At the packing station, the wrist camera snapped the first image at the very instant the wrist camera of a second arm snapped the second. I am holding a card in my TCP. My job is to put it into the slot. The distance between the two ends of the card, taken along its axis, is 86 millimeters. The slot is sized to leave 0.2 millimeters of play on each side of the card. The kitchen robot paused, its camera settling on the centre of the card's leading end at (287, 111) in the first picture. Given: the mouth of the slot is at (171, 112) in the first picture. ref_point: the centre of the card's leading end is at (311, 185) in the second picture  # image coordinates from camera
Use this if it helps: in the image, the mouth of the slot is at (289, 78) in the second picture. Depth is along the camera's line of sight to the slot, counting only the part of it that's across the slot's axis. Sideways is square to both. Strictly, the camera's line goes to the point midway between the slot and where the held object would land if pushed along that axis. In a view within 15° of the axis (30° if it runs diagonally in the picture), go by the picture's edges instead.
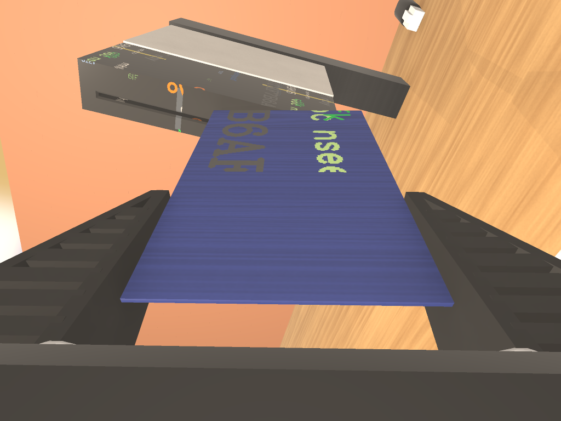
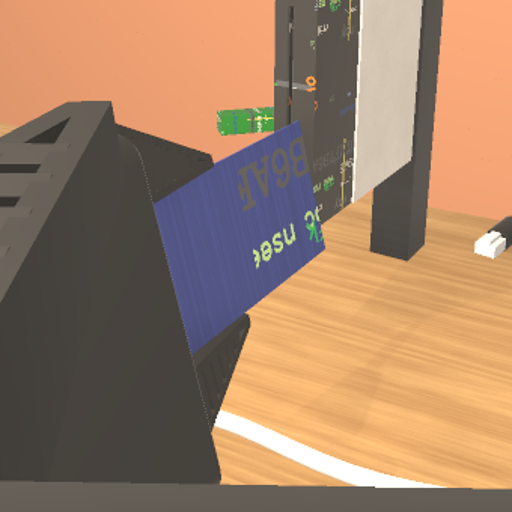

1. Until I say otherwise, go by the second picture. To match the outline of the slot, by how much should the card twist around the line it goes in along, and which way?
Clockwise, 14°.
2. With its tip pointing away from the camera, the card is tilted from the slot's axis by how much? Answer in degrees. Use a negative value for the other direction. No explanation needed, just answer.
-3
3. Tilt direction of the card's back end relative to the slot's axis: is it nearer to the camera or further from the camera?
further
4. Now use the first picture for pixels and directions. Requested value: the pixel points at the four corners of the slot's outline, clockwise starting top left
(100, 93), (240, 127), (240, 131), (100, 97)
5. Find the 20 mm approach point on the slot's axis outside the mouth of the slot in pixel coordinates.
(152, 132)
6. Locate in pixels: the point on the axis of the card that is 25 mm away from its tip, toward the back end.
(287, 140)
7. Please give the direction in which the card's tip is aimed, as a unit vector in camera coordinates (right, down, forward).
[0.02, -0.60, 0.80]
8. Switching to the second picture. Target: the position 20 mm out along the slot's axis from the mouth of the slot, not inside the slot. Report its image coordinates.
(262, 89)
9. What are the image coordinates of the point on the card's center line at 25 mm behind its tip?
(277, 208)
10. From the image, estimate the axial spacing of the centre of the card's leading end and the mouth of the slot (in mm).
0.8 mm
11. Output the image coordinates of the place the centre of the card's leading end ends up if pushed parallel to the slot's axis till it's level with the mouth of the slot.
(313, 185)
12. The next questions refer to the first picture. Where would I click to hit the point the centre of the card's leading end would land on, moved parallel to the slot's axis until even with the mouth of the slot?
(287, 110)
